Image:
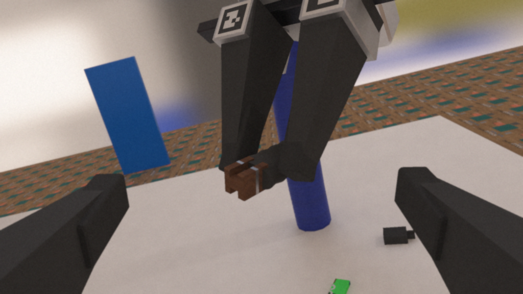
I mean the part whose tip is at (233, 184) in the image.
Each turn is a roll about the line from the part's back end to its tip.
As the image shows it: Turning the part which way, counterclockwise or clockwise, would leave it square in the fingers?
counterclockwise

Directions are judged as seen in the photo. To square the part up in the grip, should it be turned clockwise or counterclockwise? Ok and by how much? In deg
counterclockwise, 14.9 degrees

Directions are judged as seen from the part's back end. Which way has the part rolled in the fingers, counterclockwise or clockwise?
counterclockwise

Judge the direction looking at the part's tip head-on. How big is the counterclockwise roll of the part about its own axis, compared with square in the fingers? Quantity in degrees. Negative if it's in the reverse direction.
-14.9
